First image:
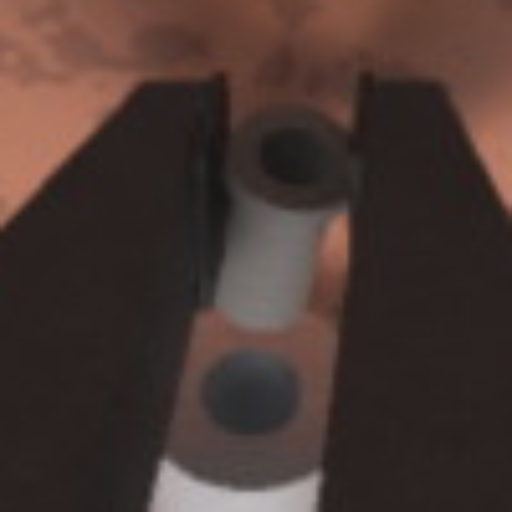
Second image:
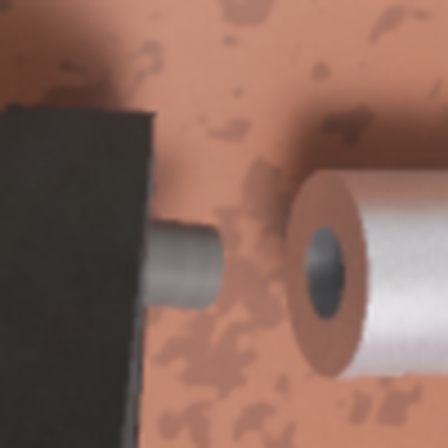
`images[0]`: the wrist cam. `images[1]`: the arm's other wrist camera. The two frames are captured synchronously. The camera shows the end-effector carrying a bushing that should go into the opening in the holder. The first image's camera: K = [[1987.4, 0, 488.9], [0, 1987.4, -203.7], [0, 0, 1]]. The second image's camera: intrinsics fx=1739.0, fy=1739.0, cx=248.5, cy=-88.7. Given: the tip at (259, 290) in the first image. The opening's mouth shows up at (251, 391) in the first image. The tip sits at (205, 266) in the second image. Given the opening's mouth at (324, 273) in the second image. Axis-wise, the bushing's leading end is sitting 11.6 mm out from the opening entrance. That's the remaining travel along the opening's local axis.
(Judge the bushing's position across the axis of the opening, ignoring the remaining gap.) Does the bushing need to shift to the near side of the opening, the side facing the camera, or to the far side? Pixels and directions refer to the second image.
near
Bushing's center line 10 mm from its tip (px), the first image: (280, 214)
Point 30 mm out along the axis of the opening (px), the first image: (269, 159)
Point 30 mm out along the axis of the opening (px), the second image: (19, 279)
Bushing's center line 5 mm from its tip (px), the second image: (156, 262)
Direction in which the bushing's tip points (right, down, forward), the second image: [0.90, 0.17, 0.41]
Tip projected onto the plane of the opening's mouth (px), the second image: (317, 264)
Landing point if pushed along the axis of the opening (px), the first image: (253, 374)
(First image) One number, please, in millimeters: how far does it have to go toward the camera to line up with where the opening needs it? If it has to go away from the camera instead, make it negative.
+1.7 mm
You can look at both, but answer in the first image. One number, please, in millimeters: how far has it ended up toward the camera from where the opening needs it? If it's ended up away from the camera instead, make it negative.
-1.7 mm
